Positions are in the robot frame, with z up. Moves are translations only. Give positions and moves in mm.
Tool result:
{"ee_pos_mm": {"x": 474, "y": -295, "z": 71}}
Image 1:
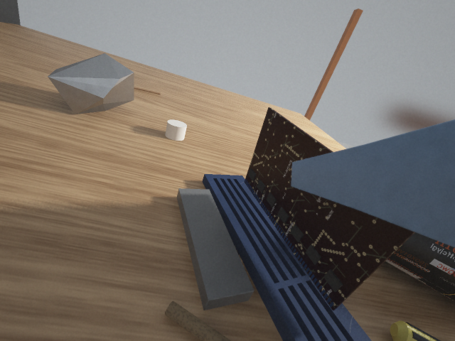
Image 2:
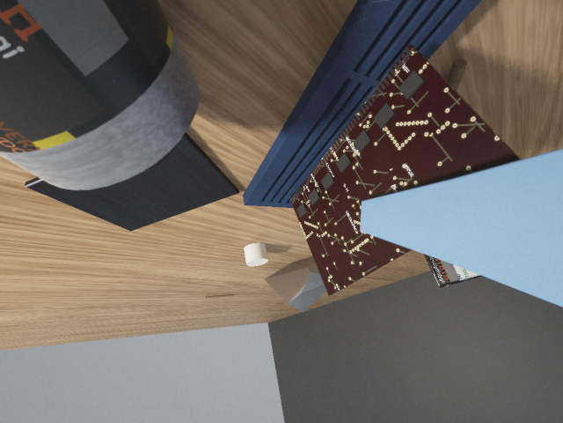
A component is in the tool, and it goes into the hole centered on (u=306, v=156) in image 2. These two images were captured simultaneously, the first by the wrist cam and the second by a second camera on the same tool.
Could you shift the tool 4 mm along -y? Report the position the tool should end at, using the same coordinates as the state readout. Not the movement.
{"x": 474, "y": -299, "z": 71}
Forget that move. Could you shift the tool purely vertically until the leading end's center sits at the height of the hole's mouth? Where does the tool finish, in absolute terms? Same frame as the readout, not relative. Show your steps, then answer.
Now at {"x": 474, "y": -295, "z": 71}
Move by {"x": 0, "y": 0, "z": -11}
x: 474 + 0 = 474
y: -295 + 0 = -295
z: 71 - 11 = 60
So: {"x": 474, "y": -295, "z": 60}
